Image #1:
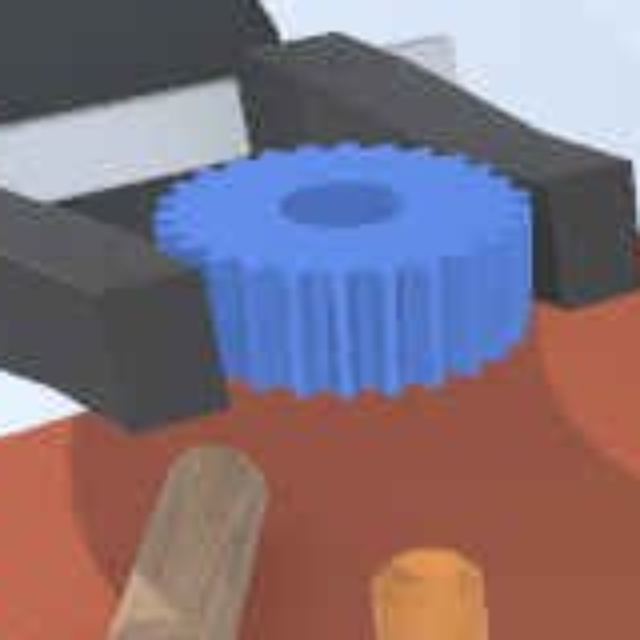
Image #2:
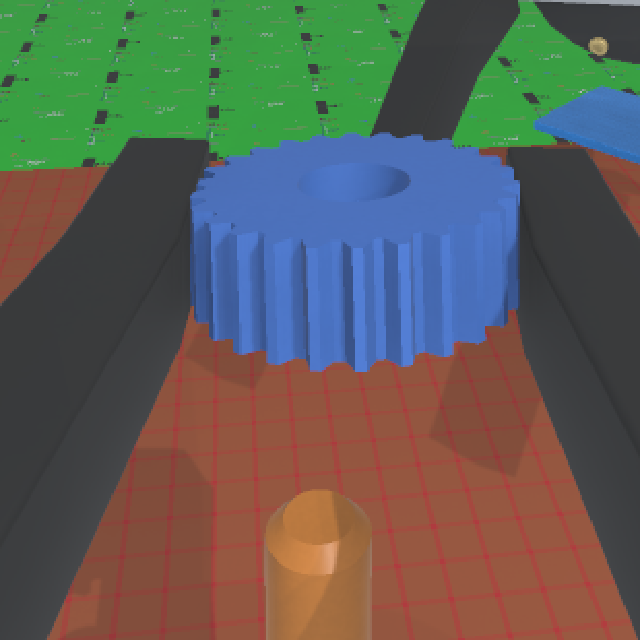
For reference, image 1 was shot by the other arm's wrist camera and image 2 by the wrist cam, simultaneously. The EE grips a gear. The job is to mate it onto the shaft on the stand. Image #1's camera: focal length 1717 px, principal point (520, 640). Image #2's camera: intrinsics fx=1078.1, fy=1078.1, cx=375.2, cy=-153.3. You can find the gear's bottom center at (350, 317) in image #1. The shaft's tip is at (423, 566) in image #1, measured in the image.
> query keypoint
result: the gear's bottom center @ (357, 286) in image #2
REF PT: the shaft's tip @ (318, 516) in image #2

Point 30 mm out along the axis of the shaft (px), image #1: (388, 292)
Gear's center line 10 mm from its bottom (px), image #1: (344, 218)
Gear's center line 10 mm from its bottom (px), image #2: (354, 194)
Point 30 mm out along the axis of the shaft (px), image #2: (319, 268)
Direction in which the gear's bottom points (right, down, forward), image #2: [0.03, 1.00, 0.03]
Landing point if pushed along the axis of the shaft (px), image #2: (355, 521)
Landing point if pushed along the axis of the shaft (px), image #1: (386, 574)
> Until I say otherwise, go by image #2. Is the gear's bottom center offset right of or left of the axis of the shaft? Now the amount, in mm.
4.1 mm right
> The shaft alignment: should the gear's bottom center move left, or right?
Left
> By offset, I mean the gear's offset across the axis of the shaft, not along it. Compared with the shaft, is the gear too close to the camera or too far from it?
Too close
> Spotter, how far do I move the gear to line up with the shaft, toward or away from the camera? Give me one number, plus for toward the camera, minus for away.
-0.8 mm
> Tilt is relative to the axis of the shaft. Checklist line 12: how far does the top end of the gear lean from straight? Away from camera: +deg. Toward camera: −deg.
7.0°
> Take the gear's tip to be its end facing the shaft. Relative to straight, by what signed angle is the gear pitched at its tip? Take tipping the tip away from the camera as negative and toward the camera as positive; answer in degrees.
+7.0°
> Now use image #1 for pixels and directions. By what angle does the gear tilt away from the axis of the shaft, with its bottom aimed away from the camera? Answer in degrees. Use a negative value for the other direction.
5.6
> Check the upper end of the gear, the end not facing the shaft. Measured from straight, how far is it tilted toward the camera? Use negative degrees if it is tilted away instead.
5.6°
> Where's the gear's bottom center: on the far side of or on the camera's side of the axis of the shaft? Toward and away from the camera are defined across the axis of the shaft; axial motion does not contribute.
Camera's side
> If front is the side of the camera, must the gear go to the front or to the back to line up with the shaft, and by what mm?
To the back, 0.9 mm.
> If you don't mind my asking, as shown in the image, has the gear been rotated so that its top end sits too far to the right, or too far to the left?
Its top end sits 4.7° too far to the right.
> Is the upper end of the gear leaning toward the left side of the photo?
No
